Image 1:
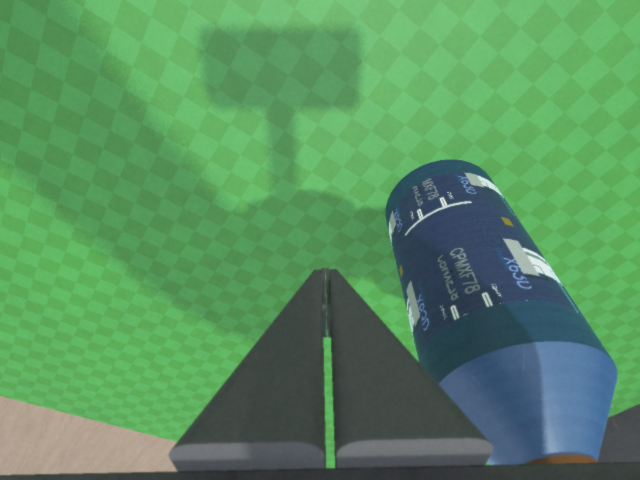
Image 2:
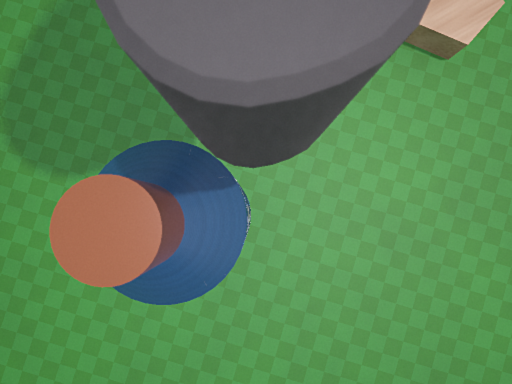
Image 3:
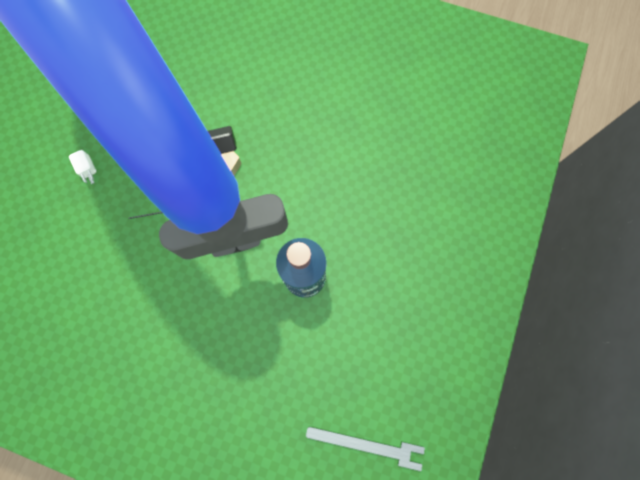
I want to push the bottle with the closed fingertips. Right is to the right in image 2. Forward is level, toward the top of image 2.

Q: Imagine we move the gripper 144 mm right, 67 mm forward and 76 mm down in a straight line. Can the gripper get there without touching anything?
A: Yes.
